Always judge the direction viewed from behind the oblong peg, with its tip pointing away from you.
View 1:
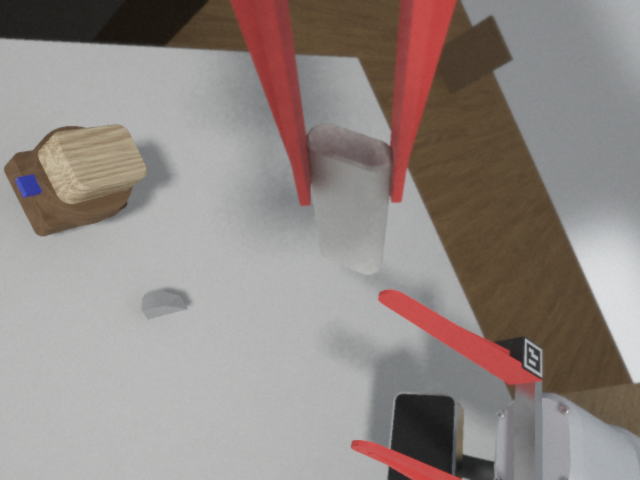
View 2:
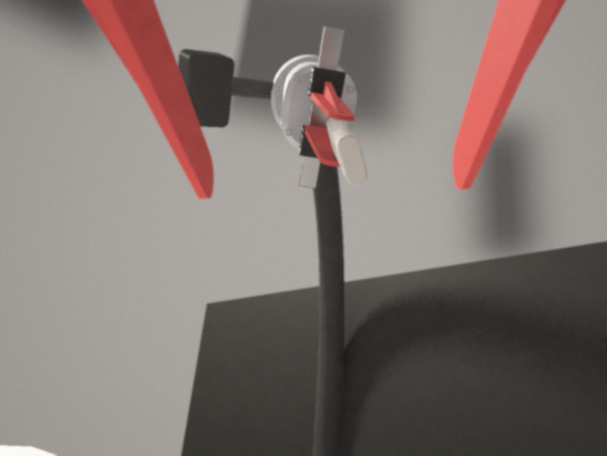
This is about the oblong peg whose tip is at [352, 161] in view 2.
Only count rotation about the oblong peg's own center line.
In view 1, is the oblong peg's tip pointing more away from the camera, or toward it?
Away
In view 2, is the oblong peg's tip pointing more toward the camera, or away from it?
Toward
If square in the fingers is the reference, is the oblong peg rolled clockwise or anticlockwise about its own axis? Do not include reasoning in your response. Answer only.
Clockwise
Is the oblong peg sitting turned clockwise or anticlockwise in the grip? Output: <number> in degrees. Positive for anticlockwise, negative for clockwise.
-26
